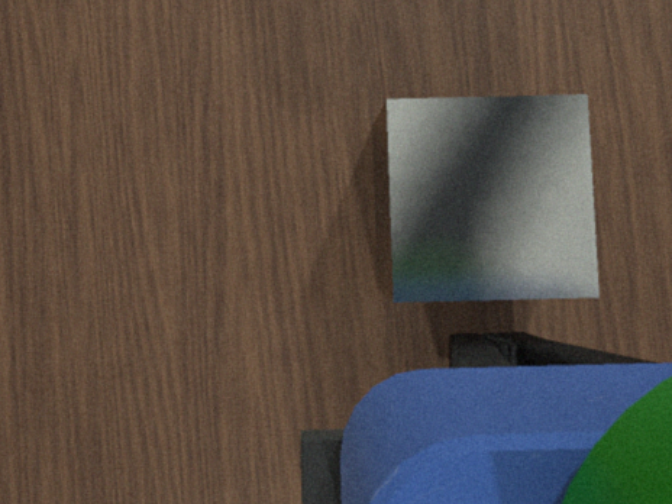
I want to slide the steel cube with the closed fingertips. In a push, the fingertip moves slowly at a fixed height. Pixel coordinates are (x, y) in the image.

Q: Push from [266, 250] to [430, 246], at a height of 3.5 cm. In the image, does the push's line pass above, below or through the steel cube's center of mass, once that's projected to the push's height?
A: Below it

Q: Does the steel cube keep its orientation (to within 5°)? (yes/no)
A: no
